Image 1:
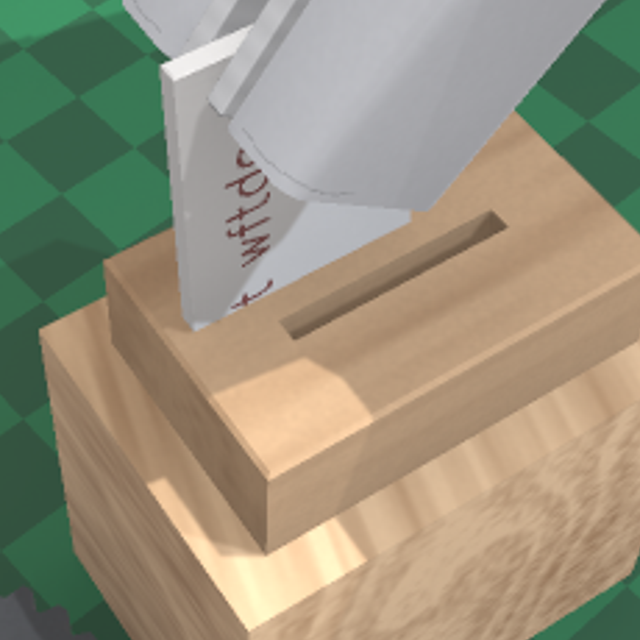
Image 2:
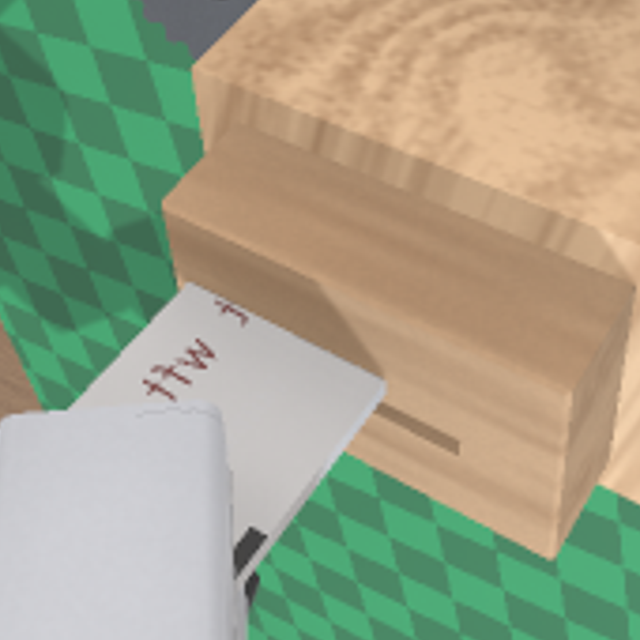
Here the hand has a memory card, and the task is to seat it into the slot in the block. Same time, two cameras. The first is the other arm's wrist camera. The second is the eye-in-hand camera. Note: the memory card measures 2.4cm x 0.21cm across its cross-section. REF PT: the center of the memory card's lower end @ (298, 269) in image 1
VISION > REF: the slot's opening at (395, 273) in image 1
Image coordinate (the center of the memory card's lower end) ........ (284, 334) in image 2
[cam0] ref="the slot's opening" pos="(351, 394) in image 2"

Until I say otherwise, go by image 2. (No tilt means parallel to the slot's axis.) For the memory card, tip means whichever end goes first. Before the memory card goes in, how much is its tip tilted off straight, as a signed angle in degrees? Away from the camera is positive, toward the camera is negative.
+2°
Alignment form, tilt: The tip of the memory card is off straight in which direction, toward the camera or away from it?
The tip is off straight by 2° away from the camera.
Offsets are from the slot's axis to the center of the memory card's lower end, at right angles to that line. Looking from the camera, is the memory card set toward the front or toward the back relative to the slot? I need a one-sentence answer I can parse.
It is set toward the front.
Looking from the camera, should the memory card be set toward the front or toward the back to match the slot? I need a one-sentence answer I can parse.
It should be set toward the back.
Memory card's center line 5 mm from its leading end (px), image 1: (298, 235)
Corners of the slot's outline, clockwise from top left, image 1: (278, 320), (491, 209), (508, 227), (294, 341)
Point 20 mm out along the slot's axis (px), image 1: (412, 128)
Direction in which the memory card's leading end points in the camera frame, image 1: [0.03, 0.64, 0.76]
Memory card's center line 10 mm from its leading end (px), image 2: (227, 402)
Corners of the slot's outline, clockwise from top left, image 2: (251, 336), (460, 441), (459, 456), (253, 352)
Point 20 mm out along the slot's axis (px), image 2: (239, 548)
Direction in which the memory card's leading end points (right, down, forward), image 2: [0.58, -0.55, 0.60]
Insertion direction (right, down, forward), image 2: [0.57, -0.59, 0.57]
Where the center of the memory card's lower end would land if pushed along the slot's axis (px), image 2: (286, 332)
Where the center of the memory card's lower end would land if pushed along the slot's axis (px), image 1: (298, 271)
